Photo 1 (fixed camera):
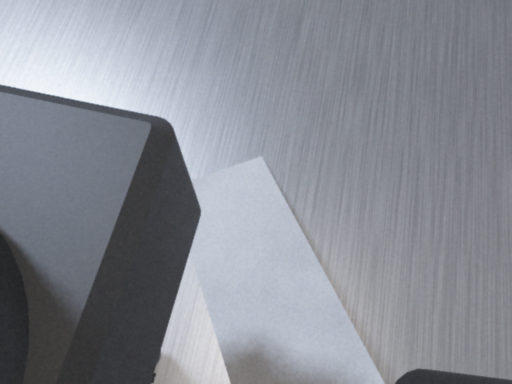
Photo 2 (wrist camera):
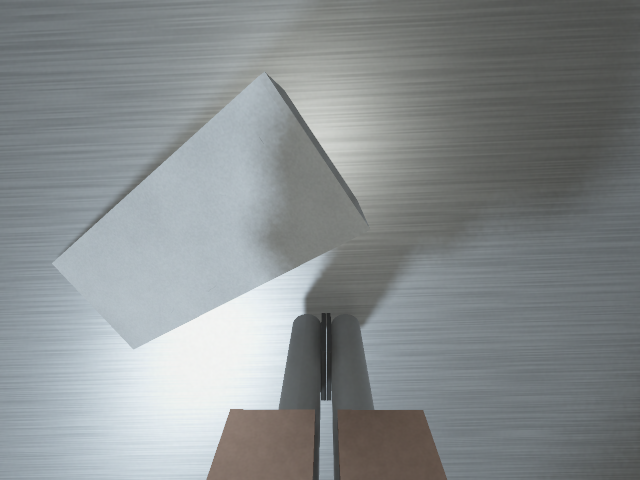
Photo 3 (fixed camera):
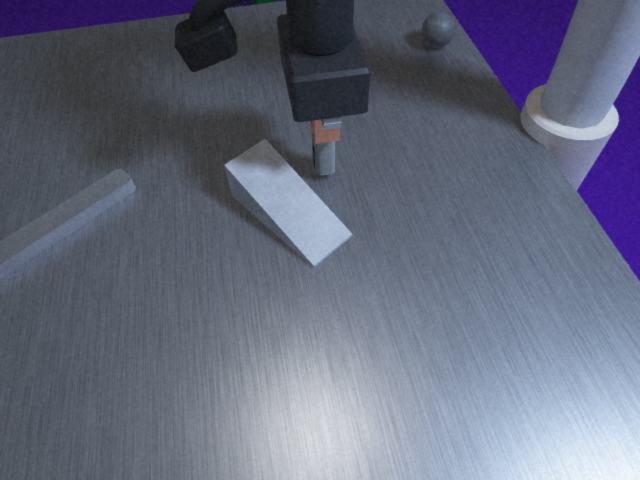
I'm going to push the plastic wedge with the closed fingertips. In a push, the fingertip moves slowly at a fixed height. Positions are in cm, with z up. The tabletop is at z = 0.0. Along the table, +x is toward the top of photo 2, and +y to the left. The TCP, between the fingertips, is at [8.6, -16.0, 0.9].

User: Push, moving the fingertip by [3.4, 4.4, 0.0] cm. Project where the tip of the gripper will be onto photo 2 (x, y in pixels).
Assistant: [207, 252]

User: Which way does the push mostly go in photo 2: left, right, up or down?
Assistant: left

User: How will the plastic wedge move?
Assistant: It slides, and turns clockwise by about 35° (seen from above).

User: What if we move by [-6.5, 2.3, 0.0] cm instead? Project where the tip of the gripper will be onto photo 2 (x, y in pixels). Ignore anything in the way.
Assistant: [272, 461]

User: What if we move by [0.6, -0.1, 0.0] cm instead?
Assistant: [327, 321]

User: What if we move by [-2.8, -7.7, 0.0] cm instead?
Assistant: [512, 396]

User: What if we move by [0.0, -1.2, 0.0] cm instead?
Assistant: [356, 334]
